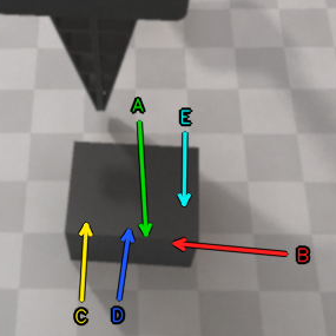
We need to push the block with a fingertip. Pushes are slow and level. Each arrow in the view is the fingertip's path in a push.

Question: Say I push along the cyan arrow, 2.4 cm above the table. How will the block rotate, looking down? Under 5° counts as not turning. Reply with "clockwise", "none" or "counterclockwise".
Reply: clockwise
